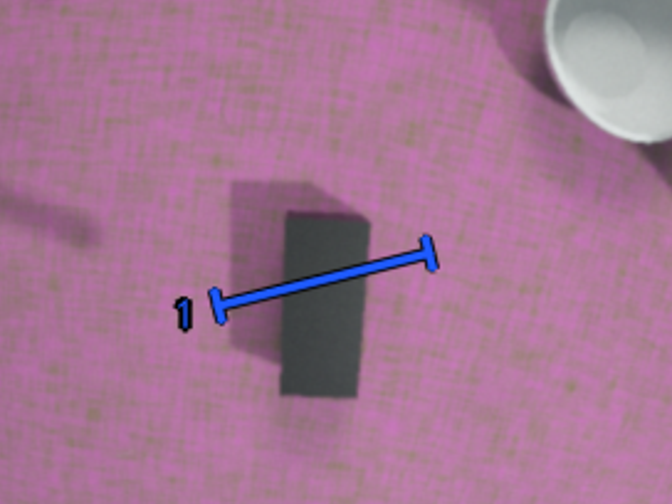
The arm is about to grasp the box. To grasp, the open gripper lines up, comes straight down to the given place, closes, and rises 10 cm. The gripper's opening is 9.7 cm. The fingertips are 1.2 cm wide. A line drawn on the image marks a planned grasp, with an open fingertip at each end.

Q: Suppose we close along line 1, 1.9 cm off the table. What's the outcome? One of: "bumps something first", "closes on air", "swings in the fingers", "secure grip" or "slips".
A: secure grip
